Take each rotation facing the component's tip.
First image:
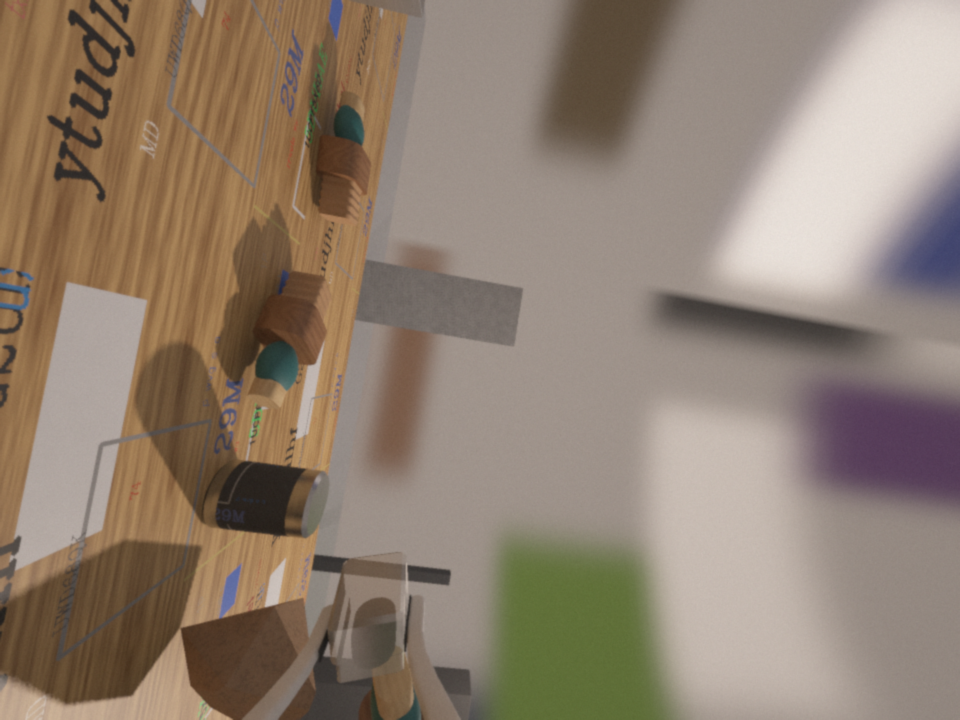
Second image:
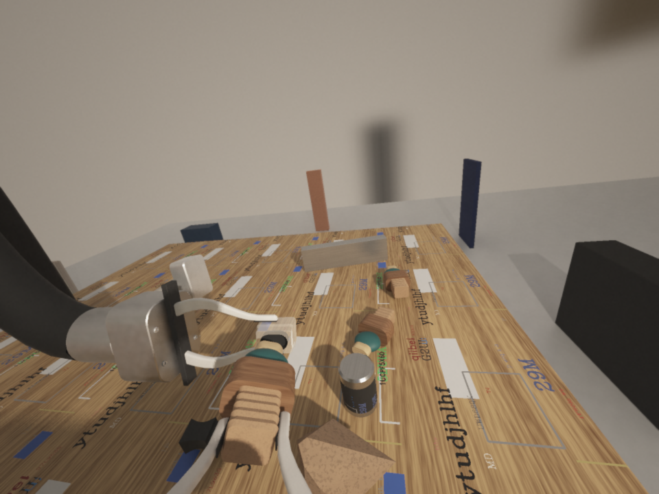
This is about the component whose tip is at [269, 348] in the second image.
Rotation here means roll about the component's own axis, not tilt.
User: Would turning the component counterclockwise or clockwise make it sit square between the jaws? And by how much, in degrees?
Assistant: clockwise, 16°
